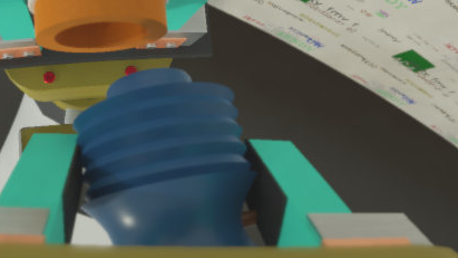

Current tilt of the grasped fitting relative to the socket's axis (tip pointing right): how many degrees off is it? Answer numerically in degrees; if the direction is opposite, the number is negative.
-6
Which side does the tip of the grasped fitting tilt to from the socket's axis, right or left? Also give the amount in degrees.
left, 6 degrees
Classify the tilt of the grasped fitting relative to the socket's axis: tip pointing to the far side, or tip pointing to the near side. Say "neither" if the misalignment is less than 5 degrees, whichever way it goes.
far side
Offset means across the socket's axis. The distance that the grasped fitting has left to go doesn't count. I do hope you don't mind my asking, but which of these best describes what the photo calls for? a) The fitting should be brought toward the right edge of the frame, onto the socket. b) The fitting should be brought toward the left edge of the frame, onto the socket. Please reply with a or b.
b
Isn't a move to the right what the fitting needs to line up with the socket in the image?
No
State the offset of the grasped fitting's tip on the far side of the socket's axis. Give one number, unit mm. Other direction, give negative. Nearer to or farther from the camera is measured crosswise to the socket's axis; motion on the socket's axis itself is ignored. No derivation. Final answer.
+1
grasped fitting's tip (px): (148, 84)
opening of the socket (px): (101, 36)
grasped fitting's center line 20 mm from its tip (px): (163, 162)
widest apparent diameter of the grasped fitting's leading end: 82 px
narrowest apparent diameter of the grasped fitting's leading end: 28 px
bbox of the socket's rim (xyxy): [54, 21, 148, 48]
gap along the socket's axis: 13 mm
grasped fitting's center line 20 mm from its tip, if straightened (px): (154, 164)
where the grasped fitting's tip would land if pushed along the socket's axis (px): (143, 33)
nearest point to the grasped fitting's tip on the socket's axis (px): (105, 87)
